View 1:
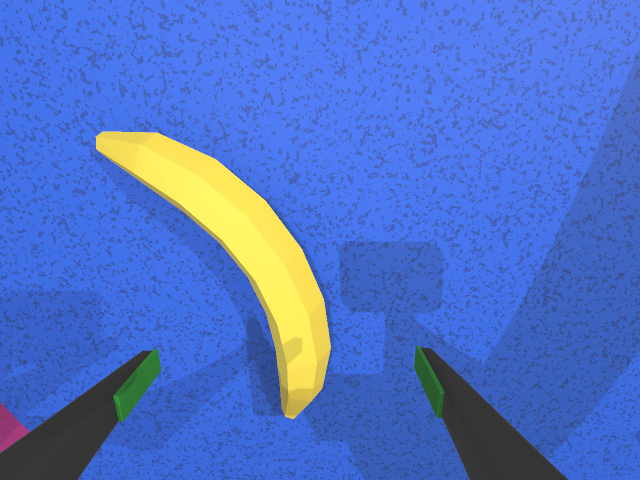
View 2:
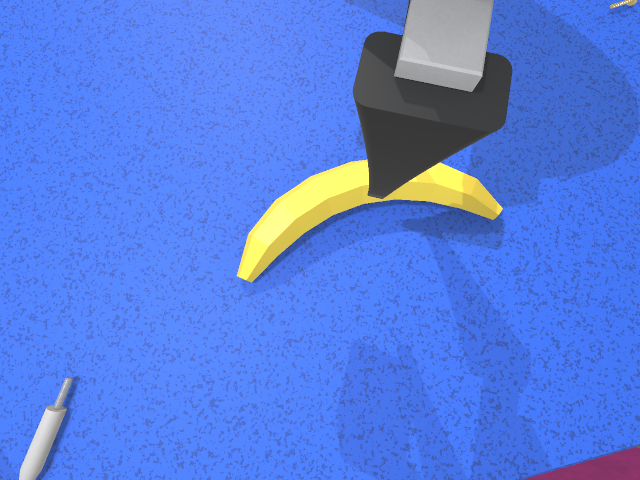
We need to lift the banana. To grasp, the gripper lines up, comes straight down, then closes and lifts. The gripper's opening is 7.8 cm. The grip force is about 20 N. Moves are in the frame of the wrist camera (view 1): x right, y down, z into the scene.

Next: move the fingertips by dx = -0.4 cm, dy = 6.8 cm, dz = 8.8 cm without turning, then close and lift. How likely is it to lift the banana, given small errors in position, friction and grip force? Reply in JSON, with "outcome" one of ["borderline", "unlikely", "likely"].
{"outcome": "borderline"}
